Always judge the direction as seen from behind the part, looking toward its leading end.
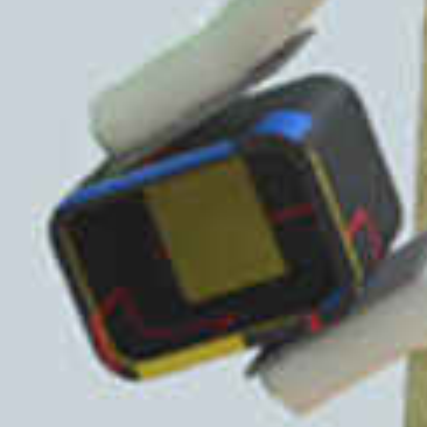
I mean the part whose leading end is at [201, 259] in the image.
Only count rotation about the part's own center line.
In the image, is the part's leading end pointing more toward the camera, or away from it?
Toward
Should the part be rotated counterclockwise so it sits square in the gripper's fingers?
No
